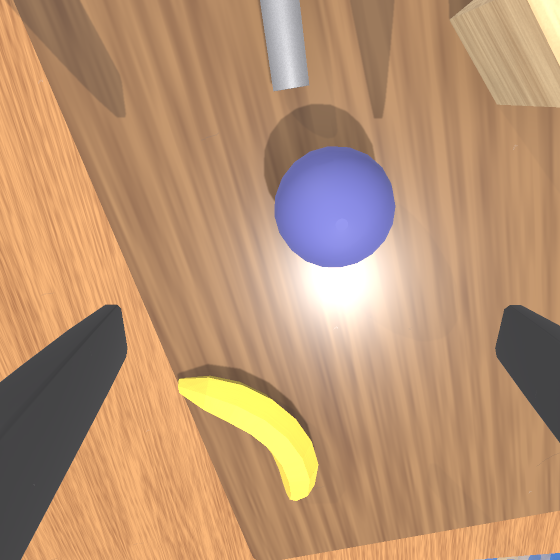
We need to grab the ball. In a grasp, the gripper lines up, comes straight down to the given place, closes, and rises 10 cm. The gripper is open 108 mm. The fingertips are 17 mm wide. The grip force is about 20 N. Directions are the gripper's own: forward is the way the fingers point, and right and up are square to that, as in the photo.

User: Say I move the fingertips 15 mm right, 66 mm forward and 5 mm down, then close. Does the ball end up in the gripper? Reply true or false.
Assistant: false

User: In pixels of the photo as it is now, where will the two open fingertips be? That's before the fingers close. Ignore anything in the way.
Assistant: [211, 262] and [460, 262]

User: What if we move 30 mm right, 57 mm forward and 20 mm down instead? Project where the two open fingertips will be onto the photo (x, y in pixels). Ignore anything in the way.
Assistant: [244, 302] and [496, 302]

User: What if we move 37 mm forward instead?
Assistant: [157, 278] and [452, 278]

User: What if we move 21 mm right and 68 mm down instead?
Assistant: [210, 499] and [518, 499]

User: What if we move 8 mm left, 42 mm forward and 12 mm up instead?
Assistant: [136, 242] and [432, 243]

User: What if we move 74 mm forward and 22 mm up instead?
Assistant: [174, 196] and [428, 197]

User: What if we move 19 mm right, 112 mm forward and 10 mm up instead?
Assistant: [230, 203] and [439, 203]

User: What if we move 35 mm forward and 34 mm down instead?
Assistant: [165, 359] and [440, 359]
